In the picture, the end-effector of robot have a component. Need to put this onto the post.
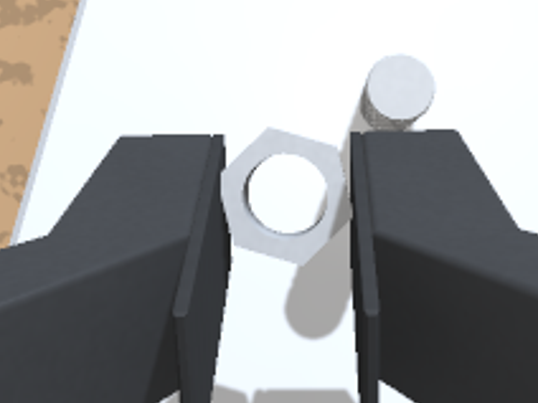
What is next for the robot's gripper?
Tilt the component's top 4° toward the top of the picture, pivoting on its leading end. Move the component 9 mm right and 9 mm toward the top of the picture. Then slide it straight on.
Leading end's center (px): (288, 193)
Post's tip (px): (400, 87)
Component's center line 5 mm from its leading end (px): (285, 196)
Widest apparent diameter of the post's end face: 70 px
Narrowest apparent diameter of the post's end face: 68 px
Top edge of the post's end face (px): (400, 52)
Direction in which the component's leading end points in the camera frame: [0.06, -0.05, 1.00]

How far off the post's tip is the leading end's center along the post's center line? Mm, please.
Hard to tell when looking along the axis: roughly 0 to 10 mm. A side view would help.
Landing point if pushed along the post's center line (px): (288, 193)
